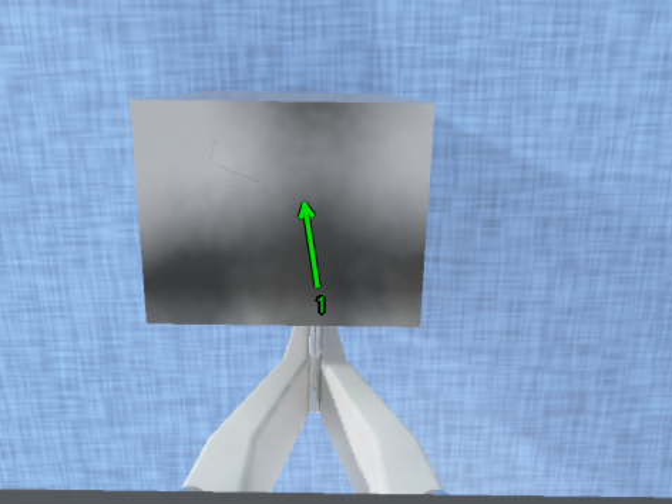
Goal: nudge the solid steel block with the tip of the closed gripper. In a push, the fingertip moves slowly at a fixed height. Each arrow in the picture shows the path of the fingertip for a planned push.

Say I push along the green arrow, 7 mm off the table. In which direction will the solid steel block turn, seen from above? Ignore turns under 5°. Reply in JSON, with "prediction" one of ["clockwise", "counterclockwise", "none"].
{"prediction": "none"}
